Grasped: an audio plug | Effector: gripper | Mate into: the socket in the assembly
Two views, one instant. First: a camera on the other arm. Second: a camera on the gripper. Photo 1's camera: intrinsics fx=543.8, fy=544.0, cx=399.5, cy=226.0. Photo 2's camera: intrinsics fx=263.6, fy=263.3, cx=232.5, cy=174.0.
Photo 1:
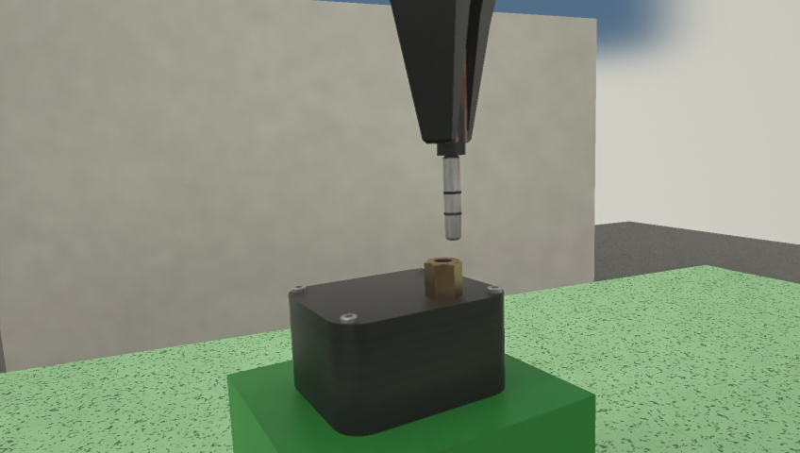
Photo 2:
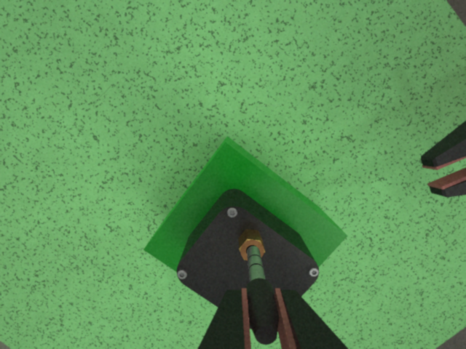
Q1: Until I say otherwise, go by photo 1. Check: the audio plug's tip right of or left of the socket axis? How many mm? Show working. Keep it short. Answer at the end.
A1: Leading end at (453, 239), socket at (443, 260)
Gap along the axis ≈ 7.9 mm
Pushed straight in, it lands at (454, 261)
Its miss has a component of 11.0 px right
Scale that way ≈ 2.77 px/mm
Offset = 11.0 / 2.77 = 4.0 mm
Answer: Right, 4.0 mm
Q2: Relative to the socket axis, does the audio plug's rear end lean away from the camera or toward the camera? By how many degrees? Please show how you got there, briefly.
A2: If it were straight, the audio plug would be seen about 81° from end-on
It's seen about 81° from end-on
Its rear end leans 81 - 81 = 0°
Answer: 0 degrees
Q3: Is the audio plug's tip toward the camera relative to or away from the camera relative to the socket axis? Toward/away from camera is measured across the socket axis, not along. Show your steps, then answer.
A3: Photo 1: leading end at (453, 239), socket at (443, 260)
Photo 2: leading end at (253, 251), socket at (252, 250)
Let g be the gap along the axis, d the offset away from photo 1's camera, and s the offset to the right in photo 1
s ≈ 4.0 mm
In photo 1 it looks 7.6 mm out along the axis: 0.98 g + 0.2 d = 7.6
In photo 2 it looks 0.4 mm across the axis (right is positive): -0.99 d - 0.16 s = 0.4
Solving: g = 8.0 mm, d = -1.1 mm
Answer: Toward
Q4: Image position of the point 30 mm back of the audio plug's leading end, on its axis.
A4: (451, 155)
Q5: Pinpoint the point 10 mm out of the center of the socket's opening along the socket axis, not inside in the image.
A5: (442, 233)
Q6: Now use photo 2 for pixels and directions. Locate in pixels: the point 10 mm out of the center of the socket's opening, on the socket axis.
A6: (253, 260)
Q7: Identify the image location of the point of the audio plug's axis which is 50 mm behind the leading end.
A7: (265, 332)
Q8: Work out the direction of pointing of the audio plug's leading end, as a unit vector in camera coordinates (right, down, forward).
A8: [0.00, -0.20, 0.98]
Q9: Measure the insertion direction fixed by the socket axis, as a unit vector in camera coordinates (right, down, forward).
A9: [0.00, -0.20, 0.98]
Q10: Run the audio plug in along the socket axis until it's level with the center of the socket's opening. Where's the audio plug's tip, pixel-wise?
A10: (252, 243)
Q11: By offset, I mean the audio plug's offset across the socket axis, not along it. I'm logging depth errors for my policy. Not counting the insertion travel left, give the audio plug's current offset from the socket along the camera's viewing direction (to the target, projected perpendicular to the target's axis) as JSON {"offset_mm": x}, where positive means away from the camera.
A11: {"offset_mm": -4.1}
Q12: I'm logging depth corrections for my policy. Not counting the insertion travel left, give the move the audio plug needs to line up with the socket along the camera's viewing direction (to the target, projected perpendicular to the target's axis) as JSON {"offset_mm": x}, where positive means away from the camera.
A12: {"offset_mm": 4.1}
